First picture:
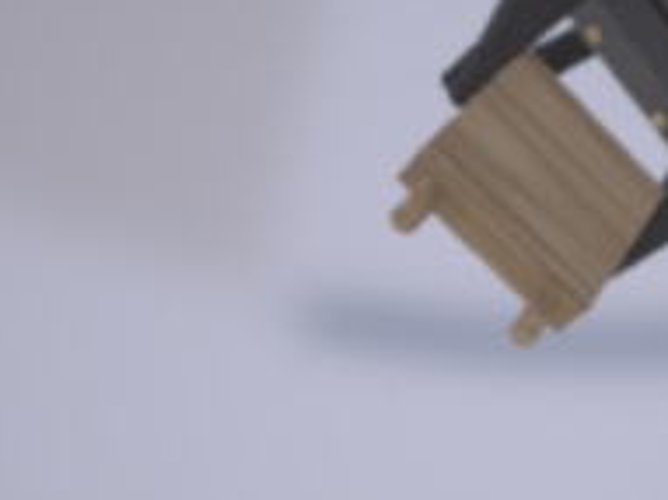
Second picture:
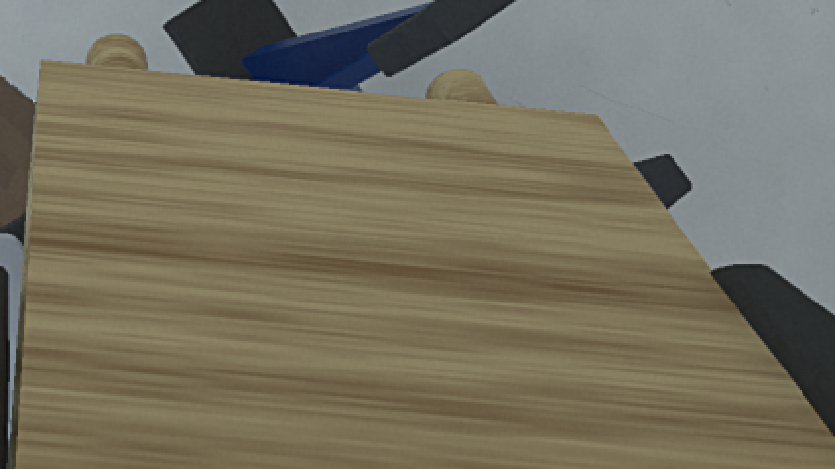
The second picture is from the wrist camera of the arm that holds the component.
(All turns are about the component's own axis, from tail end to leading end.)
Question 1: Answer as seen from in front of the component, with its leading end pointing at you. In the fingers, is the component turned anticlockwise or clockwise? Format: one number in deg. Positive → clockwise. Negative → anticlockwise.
-5
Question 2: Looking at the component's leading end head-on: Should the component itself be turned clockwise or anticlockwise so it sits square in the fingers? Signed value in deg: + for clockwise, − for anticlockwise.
5
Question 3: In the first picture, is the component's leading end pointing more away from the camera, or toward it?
Toward
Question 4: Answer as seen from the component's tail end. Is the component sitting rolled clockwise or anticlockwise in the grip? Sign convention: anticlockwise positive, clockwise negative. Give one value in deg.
-5
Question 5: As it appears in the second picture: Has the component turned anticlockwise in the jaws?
No
